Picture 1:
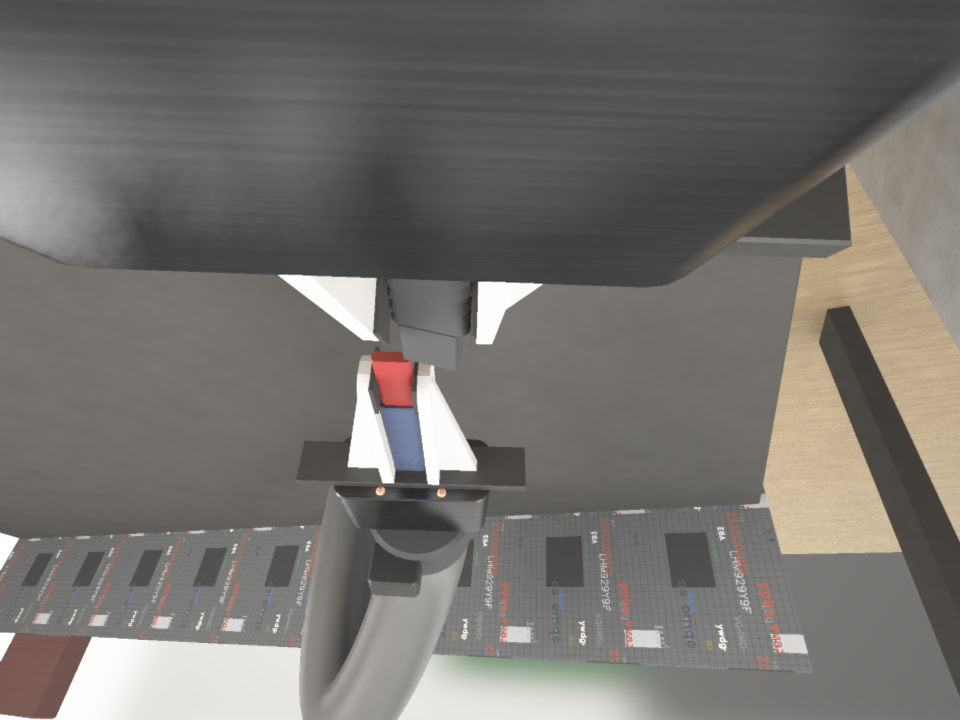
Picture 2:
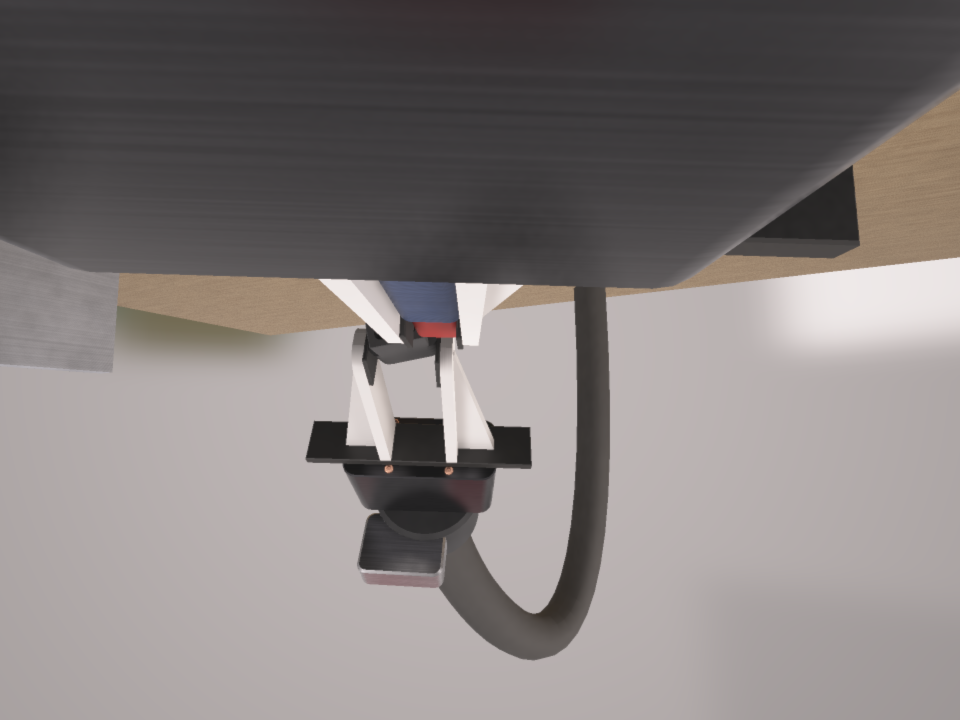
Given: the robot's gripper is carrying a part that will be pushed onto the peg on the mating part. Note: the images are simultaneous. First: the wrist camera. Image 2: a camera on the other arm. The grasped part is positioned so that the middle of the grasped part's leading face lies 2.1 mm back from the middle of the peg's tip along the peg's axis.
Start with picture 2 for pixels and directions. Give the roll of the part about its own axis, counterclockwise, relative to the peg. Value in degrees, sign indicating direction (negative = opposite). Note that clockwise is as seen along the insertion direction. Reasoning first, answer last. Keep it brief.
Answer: Across its leading end, its midline runs from [367, 335] to [422, 324]
Matched to the peg, that would run from [366, 329] to [422, 330]
So it's rolled about 13° clockwise
=> -13
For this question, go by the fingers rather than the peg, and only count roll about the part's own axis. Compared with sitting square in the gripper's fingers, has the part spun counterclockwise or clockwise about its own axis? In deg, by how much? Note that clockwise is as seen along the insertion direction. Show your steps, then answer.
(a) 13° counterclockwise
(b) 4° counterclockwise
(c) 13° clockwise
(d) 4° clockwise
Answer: Across its leading end, its midline runs from [367, 335] to [422, 324]
Square in the fingers, that would run from [366, 329] to [422, 330]
So it's rolled about 13° clockwise
=> c
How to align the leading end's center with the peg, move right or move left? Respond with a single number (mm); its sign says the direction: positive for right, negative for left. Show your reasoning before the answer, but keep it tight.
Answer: Leading end at [394, 329], peg at [438, 330]
Gap along the axis ≈ 2.1 mm
Pushed straight on, it lands at [393, 328]
Its miss has a component of 44.8 px left
Scale that way ≈ 2.76 px/mm
Offset = 44.8 / 2.76 = 16.2 mm
=> 16.2
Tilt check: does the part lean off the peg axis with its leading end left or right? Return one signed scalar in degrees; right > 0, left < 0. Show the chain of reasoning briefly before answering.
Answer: Leading end at [394, 329]
50 mm back along its center line: [410, 351]
If it were straight, that would be at [410, 351]
The difference has a component of 0.0 px right
At about 2.15 px/mm, that's 0.0 / 2.15 = 0.0 mm
Its rear end leans asin(0.0 / 50) = 0° that way
=> 0
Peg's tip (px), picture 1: [391, 356]
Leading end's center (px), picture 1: [433, 354]
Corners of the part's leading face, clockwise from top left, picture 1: [411, 338], [463, 349], [456, 371], [403, 359]
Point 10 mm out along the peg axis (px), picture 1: [388, 341]
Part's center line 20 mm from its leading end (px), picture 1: [431, 322]
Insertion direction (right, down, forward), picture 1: [-0.03, 0.56, 0.83]
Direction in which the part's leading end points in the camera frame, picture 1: [-0.03, 0.56, 0.83]
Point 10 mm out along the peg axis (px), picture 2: [440, 335]
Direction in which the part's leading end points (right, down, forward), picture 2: [0.01, -0.15, -0.99]
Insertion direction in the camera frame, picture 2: [0.01, -0.15, -0.99]
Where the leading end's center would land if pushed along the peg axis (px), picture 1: [433, 357]
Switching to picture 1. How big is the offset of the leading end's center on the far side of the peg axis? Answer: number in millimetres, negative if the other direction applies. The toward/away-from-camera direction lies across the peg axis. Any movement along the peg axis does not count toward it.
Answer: -3.0
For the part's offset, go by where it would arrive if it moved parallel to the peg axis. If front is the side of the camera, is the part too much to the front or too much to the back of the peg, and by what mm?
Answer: Too much to the front, 3.0 mm.
